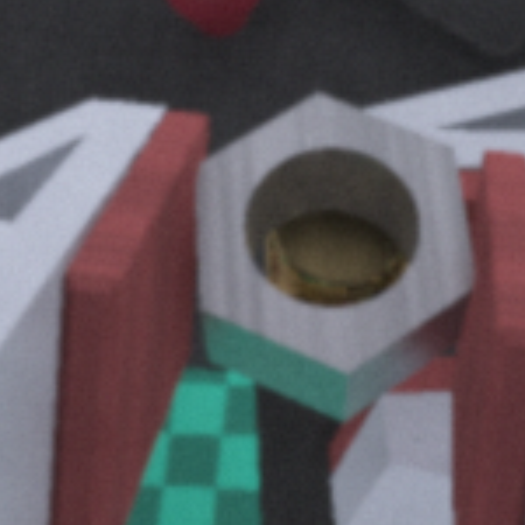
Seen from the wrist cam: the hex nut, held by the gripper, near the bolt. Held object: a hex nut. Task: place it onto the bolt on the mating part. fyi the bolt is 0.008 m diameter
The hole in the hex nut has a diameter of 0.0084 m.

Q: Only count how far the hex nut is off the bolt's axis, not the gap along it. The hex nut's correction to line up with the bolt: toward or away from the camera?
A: Away
